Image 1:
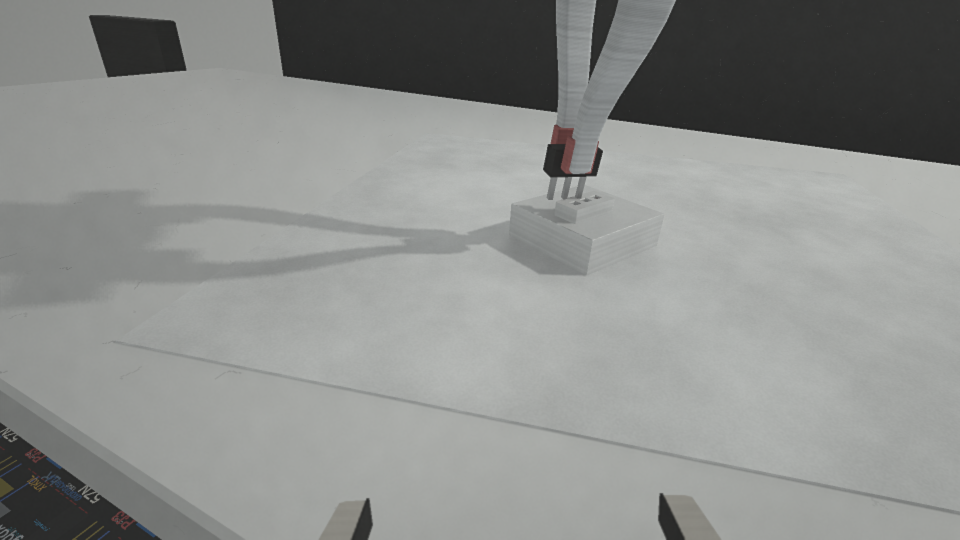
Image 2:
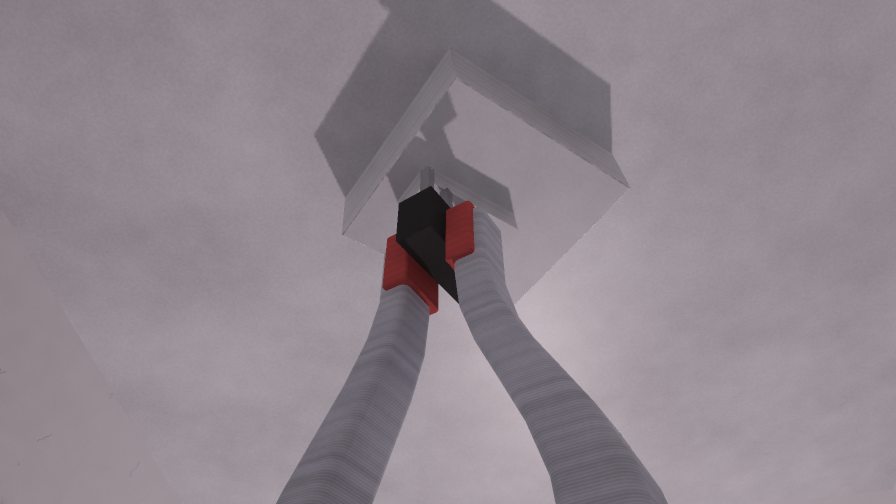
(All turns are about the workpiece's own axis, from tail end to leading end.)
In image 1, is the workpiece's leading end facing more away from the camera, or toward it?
away
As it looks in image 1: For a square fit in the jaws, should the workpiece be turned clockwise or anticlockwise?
clockwise
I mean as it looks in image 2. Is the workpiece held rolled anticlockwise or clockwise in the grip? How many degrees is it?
anticlockwise, 3 degrees
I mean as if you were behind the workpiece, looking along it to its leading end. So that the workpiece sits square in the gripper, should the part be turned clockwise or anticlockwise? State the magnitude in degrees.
clockwise, 3 degrees
